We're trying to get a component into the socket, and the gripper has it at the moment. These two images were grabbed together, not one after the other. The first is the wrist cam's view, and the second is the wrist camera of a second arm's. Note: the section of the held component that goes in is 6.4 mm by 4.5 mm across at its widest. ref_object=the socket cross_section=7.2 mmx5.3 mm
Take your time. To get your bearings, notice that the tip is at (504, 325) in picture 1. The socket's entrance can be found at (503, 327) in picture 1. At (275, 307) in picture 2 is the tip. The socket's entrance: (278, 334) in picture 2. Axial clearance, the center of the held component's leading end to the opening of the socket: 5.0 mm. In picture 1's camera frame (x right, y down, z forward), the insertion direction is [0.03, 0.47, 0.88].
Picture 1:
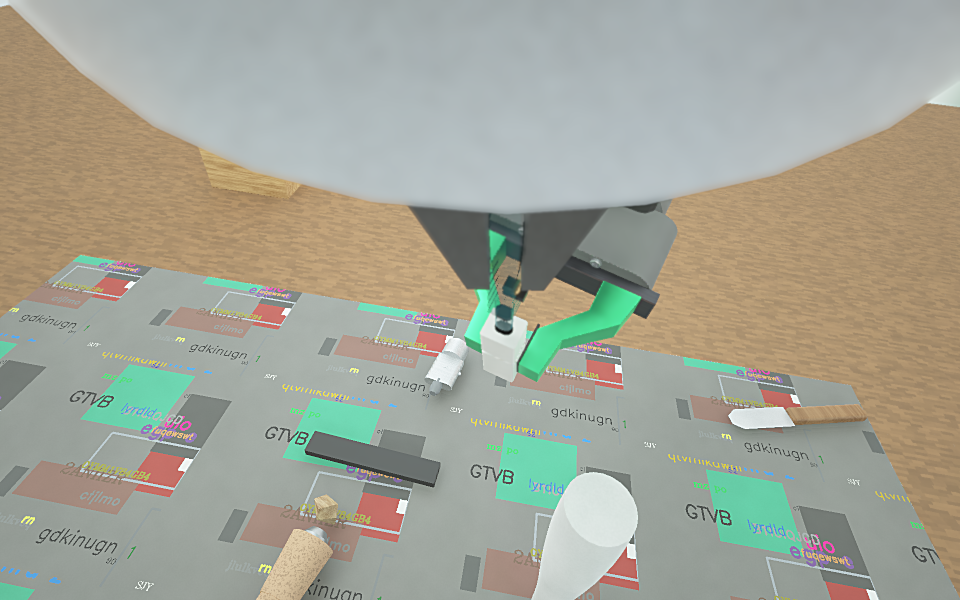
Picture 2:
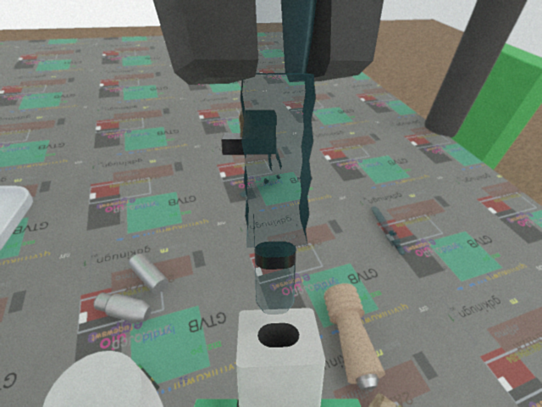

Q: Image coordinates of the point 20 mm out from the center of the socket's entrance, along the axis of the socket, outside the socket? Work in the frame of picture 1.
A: (504, 302)

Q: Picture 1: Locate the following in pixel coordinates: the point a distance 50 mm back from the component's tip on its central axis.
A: (506, 246)

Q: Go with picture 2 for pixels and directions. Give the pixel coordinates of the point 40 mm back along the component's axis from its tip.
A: (276, 37)

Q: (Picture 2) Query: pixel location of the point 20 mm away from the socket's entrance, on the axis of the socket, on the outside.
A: (280, 232)

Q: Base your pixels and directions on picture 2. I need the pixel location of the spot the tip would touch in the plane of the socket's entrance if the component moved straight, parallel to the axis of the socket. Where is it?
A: (274, 329)

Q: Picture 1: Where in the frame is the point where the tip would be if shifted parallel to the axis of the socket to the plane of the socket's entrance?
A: (503, 331)

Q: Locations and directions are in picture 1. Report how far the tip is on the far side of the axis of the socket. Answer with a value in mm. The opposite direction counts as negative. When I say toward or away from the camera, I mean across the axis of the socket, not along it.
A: -1.3

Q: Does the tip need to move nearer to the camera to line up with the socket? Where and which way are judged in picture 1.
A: No

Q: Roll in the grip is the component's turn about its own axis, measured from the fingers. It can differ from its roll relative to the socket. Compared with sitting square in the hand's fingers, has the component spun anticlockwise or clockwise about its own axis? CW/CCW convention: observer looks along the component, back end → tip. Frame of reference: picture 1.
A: Clockwise

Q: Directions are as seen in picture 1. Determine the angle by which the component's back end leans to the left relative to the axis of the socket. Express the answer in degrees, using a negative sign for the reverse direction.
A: 0

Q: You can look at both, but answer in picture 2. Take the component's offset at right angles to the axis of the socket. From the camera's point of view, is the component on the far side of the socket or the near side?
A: The far side
